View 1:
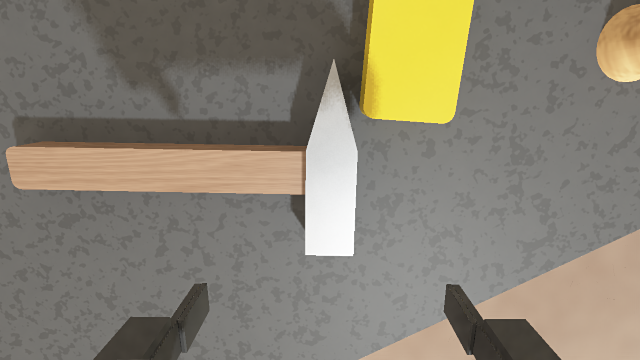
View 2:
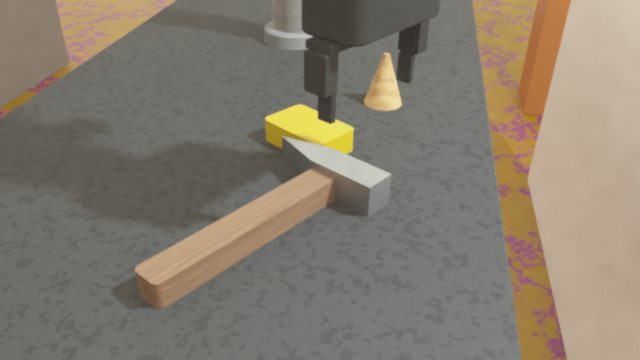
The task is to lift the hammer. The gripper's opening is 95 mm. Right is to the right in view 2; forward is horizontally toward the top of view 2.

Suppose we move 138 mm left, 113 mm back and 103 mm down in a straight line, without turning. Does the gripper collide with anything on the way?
Yes
